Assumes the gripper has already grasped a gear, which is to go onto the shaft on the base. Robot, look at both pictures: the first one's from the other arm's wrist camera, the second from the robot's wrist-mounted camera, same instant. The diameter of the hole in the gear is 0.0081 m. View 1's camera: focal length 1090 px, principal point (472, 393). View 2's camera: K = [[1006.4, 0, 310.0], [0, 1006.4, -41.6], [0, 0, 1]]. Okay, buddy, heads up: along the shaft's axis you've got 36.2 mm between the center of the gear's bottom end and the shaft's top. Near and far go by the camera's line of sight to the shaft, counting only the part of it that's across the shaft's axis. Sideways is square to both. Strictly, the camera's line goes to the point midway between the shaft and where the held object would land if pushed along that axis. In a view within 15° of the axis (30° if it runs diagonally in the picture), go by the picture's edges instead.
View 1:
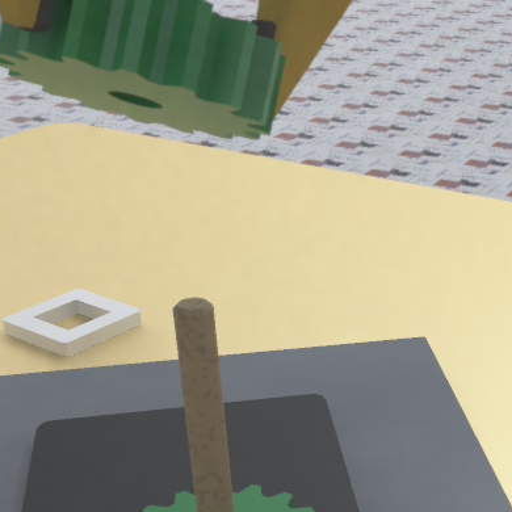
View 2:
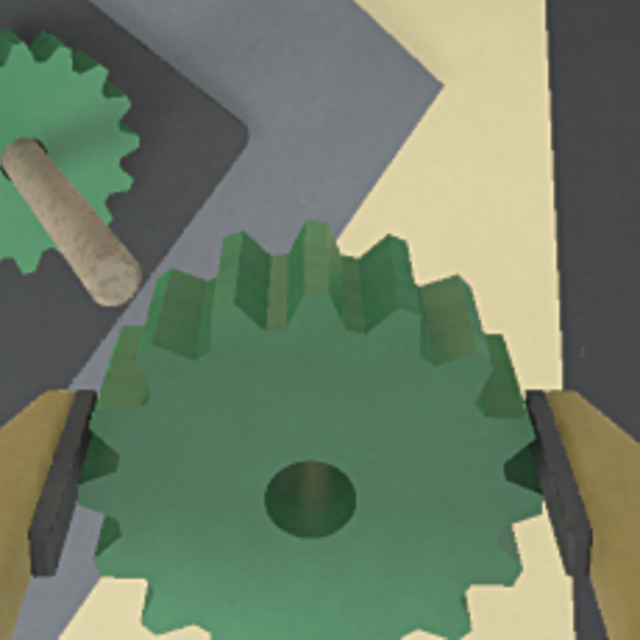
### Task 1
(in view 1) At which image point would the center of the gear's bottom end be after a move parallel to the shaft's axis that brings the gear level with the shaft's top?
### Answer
(163, 320)
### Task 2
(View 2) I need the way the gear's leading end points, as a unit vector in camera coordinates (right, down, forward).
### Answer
[0.00, -0.24, 0.97]
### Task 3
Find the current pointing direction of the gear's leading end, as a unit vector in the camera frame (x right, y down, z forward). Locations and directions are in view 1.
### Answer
[-0.21, 0.98, 0.02]
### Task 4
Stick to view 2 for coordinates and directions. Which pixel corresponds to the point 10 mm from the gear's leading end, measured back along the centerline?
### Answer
(310, 482)
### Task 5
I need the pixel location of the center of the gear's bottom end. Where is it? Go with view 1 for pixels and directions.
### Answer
(135, 99)
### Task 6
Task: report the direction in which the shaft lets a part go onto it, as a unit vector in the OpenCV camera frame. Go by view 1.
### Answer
[-0.02, 0.88, 0.48]
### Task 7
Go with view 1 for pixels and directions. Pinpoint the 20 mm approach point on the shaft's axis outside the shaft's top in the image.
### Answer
(180, 190)
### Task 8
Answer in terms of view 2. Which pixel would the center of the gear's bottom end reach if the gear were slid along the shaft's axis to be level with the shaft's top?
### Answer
(175, 261)
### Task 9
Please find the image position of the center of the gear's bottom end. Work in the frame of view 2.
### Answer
(310, 406)
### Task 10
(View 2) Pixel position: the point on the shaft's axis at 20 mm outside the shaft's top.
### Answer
(176, 359)
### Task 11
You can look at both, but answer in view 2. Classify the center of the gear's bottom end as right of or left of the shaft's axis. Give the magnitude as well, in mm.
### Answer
Right, 7 mm
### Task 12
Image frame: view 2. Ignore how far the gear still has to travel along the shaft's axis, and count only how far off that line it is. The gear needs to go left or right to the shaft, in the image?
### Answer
Left
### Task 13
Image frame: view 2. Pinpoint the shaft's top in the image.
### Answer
(118, 283)
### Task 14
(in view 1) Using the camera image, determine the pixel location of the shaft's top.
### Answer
(192, 303)
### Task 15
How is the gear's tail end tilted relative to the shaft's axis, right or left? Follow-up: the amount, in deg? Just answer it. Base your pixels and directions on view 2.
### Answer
Left, 27°
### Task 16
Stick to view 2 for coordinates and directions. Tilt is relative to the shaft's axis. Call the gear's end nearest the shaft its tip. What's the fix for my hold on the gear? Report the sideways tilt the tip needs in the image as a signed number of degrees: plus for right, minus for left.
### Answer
-27°
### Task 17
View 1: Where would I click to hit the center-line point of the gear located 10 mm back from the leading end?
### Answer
(148, 34)
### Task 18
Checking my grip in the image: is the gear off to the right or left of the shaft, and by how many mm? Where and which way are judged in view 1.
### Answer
Left, 5 mm
